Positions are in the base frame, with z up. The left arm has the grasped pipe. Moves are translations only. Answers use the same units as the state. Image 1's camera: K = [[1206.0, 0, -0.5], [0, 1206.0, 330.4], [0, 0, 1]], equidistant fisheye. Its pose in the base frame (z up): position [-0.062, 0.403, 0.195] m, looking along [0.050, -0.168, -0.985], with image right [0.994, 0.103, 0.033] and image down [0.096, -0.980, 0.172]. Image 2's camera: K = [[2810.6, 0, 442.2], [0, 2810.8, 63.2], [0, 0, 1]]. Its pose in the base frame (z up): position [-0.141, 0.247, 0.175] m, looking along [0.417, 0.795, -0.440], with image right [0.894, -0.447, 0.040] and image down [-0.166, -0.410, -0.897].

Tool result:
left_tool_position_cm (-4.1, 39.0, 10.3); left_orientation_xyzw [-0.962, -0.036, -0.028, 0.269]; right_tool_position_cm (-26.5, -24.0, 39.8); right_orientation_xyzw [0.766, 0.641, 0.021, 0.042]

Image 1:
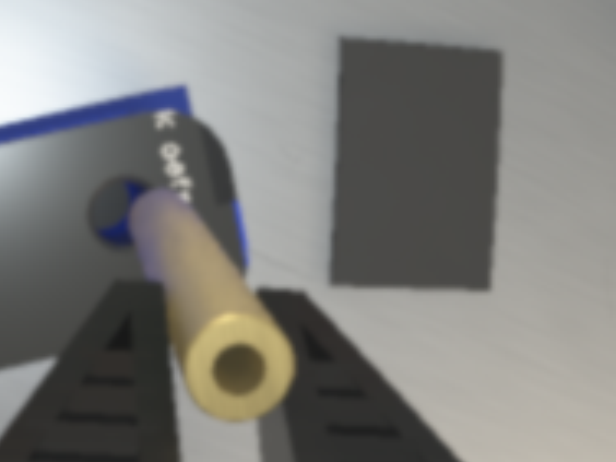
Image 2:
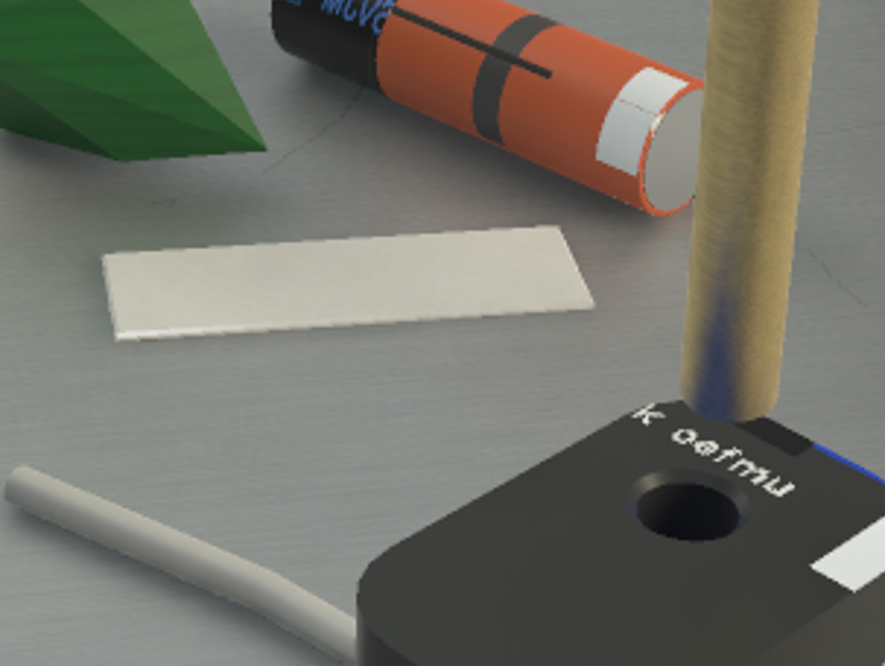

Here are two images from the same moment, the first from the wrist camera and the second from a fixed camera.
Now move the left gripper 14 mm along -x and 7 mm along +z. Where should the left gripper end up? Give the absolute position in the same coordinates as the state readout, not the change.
(-5.5, 39.0, 11.0)
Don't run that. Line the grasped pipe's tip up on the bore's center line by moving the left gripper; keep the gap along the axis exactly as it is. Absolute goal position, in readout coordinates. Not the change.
(-4.4, 39.0, 10.3)
